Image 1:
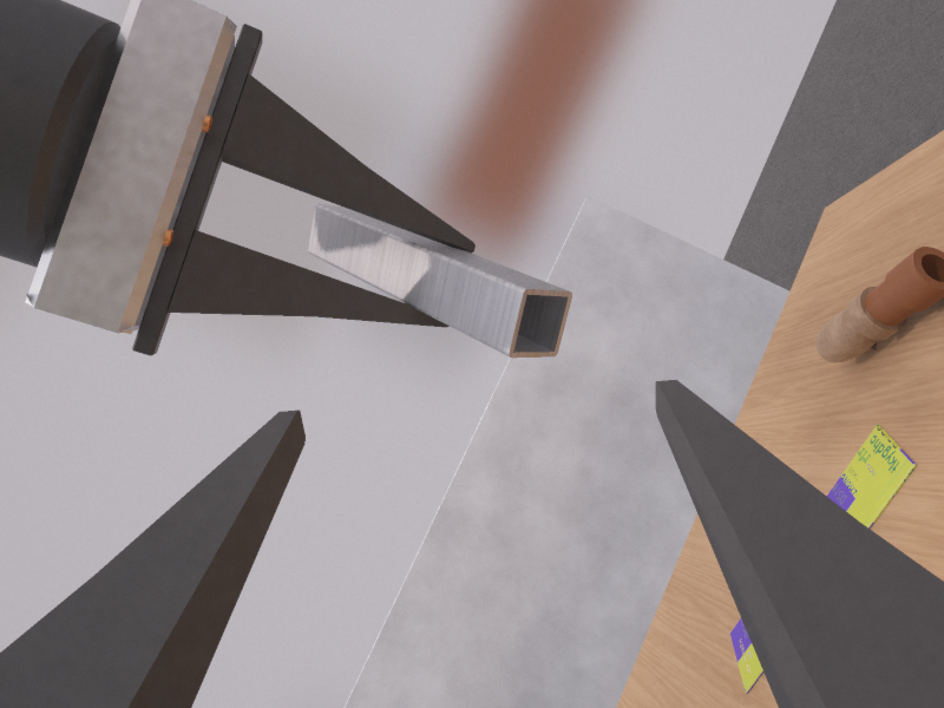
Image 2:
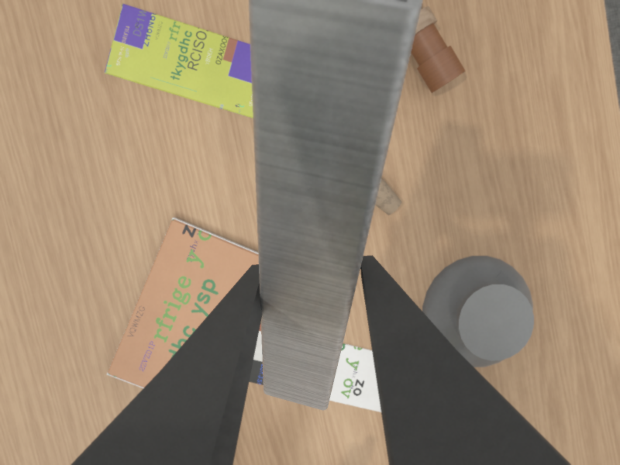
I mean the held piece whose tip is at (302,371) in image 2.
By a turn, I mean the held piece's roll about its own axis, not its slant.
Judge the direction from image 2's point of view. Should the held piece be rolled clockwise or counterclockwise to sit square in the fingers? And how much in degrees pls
counterclockwise, 16.0°
